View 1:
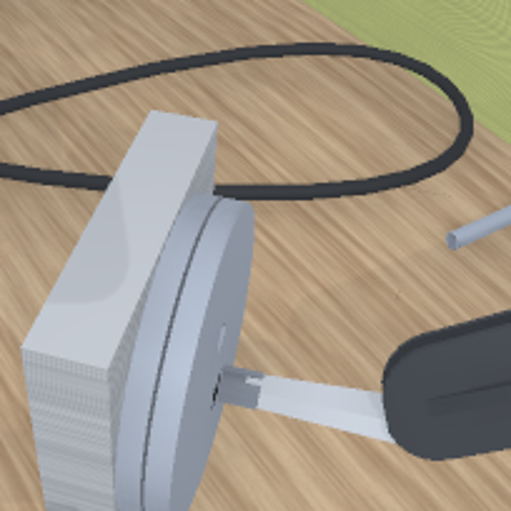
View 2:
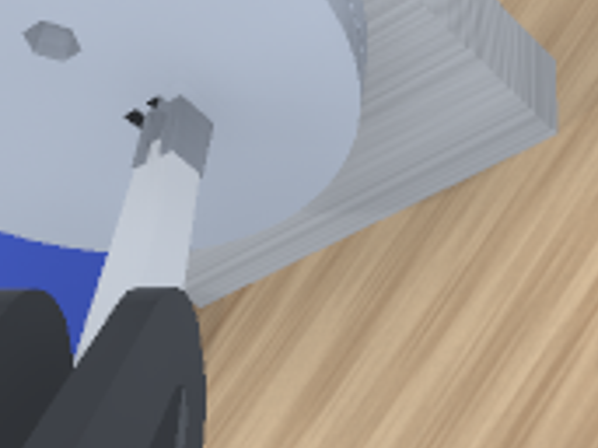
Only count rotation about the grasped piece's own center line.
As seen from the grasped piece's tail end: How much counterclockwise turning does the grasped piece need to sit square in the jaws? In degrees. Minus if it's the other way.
-30
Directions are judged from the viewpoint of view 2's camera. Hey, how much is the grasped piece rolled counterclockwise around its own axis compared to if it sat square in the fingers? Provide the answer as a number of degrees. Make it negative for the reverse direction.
30
